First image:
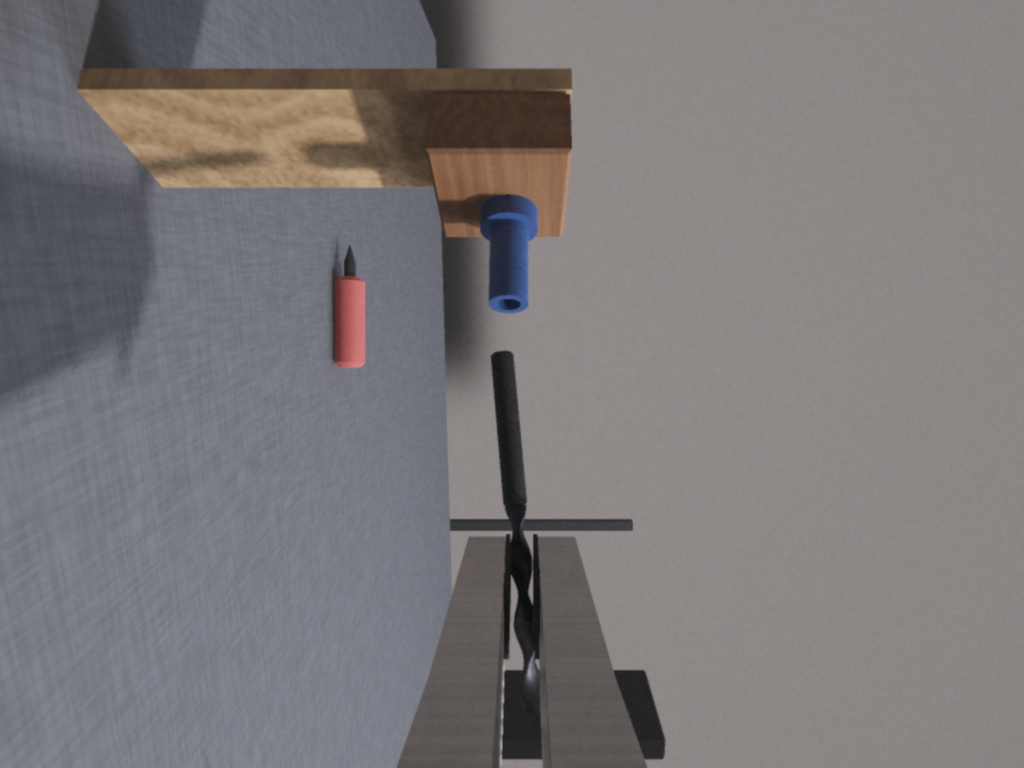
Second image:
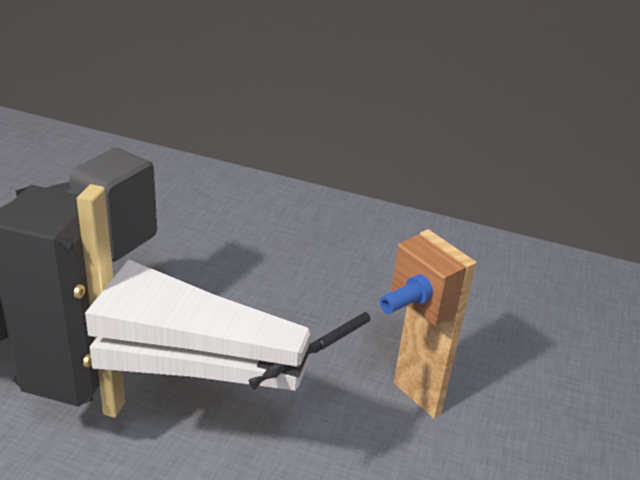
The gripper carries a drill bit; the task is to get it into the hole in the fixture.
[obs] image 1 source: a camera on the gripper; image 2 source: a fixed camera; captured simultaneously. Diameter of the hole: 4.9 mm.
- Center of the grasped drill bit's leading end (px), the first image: (501, 353)
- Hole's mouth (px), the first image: (508, 304)
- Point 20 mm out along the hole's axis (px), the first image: (507, 402)
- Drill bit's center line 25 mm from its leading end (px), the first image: (513, 486)
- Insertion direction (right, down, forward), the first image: [0.00, -0.95, 0.32]
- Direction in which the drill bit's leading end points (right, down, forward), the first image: [-0.09, -0.98, 0.18]
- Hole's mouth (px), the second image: (386, 305)
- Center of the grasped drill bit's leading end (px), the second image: (367, 316)
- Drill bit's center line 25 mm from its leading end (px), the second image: (325, 341)
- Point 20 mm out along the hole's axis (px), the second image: (348, 323)
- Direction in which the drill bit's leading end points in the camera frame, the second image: [0.67, -0.31, 0.68]
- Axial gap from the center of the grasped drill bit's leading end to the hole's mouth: 10 mm
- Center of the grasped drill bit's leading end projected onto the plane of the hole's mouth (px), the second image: (385, 307)
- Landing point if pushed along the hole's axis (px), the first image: (502, 304)
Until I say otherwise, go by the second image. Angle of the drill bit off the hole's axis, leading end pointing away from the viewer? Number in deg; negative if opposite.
10
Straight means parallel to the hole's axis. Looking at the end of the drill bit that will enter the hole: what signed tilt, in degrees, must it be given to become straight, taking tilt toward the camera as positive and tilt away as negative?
10°
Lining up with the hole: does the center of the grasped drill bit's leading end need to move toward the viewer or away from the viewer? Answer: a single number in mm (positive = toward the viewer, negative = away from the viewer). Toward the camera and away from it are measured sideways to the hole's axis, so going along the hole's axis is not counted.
1
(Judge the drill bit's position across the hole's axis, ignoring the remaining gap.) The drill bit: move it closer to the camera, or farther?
Closer
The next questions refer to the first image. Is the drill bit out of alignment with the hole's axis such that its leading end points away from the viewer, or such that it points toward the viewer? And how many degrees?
9 degrees toward
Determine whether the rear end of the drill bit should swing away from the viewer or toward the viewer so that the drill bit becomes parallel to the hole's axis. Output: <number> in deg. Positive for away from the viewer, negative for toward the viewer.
-9
